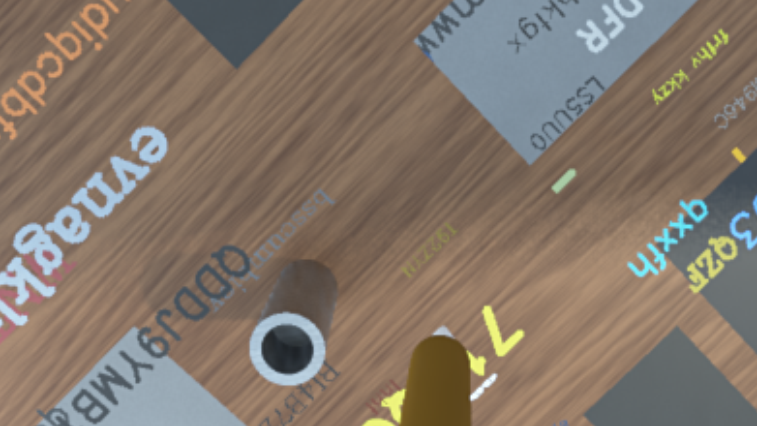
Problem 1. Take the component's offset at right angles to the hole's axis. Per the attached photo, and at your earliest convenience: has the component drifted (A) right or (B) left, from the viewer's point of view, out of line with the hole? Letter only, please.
A
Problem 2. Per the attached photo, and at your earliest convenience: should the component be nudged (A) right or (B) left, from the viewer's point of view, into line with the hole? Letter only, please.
B
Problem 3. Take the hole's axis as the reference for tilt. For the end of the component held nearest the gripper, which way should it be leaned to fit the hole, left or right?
right
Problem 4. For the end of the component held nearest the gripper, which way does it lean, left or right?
left
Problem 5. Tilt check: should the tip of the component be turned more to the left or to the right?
left
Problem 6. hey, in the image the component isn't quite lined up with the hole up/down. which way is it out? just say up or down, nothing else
up
